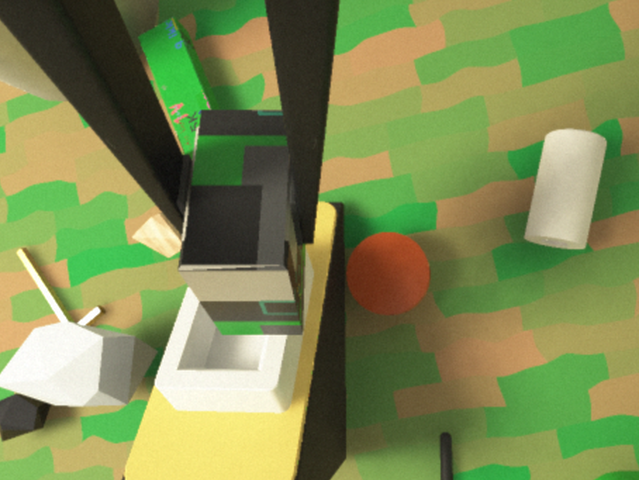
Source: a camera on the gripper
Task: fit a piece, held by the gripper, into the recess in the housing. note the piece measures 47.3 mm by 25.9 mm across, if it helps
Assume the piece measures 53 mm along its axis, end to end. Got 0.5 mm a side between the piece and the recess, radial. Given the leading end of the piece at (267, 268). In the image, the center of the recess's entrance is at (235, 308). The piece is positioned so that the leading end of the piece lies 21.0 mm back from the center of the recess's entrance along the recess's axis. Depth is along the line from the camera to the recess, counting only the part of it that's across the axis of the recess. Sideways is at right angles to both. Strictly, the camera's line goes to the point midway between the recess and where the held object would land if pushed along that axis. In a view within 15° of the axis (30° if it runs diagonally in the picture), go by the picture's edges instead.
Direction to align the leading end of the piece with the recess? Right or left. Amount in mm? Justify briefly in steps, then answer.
Leading end at (267, 268), recess at (235, 308)
Gap along the axis ≈ 21.0 mm
Pushed straight in, it lands at (282, 305)
Its miss has a component of 44.1 px right
Scale that way ≈ 2.74 px/mm
Offset = 44.1 / 2.74 = 16.1 mm
Answer: Left, 16.1 mm
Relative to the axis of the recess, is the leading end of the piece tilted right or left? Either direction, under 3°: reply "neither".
neither
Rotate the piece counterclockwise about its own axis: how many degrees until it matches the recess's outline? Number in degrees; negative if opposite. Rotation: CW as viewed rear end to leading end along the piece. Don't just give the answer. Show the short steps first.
Across its leading end, its midline runs from (231, 268) to (302, 268)
Matched to the recess, that would run from (231, 265) to (302, 271)
So it's rolled about 4° counterclockwise
Answer: -4
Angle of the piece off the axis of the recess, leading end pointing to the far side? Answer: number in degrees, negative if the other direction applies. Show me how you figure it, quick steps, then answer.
If it were straight, the piece would be seen about 44° from end-on
It's seen about 25° from end-on
Its rear end leans 44 - 25 = 19° to the near side, so its leading end points to the far side
Answer: 19
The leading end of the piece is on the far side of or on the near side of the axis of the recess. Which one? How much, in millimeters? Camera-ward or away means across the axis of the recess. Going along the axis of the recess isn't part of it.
Near side, 8.2 mm
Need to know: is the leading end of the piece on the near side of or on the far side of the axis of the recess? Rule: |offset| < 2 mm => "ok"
Near side
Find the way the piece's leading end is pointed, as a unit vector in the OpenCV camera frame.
[0.00, 0.40, 0.92]
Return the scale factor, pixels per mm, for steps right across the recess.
2.7
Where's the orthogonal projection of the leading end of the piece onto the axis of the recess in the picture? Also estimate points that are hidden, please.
(216, 272)
